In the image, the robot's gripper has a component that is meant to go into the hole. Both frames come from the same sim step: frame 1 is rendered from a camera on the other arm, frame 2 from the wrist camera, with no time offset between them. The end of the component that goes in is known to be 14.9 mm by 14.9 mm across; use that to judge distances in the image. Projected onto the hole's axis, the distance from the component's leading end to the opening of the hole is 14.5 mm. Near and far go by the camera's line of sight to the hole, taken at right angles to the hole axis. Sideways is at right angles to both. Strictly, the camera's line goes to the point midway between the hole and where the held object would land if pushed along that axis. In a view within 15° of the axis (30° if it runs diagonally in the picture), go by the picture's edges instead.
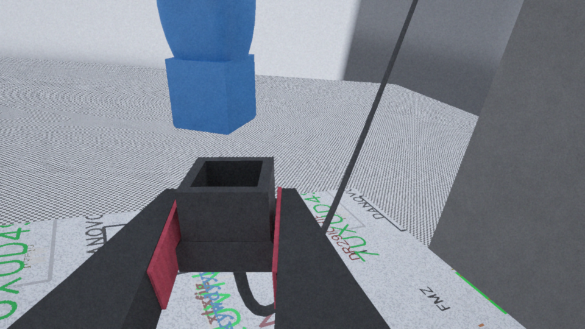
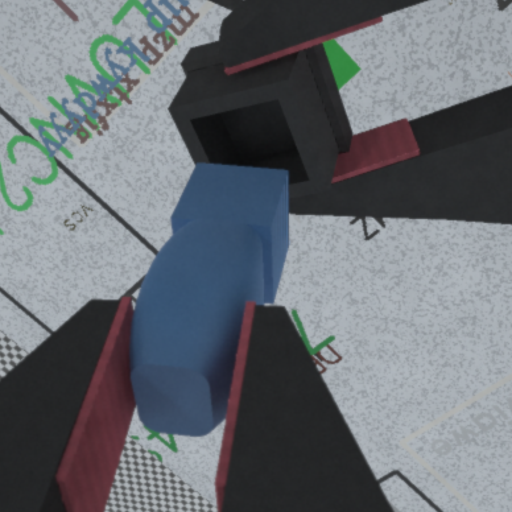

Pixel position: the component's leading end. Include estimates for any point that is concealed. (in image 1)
(216, 122)
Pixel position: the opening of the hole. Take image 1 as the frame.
(229, 172)
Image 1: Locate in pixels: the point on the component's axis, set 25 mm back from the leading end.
(208, 15)
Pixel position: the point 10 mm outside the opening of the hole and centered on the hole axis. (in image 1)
(226, 137)
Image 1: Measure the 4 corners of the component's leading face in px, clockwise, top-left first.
(176, 128), (207, 112), (254, 118), (228, 135)
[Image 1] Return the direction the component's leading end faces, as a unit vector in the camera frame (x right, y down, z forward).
[-0.01, 0.91, 0.41]
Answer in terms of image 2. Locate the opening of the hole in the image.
(250, 150)
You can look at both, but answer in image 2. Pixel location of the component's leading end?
(245, 203)
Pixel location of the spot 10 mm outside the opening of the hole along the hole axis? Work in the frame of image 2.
(238, 181)
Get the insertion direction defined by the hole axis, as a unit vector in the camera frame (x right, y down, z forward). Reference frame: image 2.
[0.12, -0.64, 0.76]
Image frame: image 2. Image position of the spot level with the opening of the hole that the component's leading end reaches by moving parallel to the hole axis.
(262, 156)
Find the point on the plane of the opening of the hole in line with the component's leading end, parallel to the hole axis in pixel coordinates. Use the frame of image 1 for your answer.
(221, 175)
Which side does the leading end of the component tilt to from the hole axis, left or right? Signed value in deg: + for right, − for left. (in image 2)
0
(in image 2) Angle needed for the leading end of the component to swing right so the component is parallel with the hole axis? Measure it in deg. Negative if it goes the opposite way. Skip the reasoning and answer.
0
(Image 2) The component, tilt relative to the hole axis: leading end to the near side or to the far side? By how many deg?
far side, 1°
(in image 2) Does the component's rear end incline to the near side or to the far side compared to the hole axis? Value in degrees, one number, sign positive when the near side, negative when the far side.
+1
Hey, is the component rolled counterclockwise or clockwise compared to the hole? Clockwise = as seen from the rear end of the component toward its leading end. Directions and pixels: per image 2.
clockwise
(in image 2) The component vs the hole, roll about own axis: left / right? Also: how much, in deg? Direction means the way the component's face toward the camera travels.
right, 19°
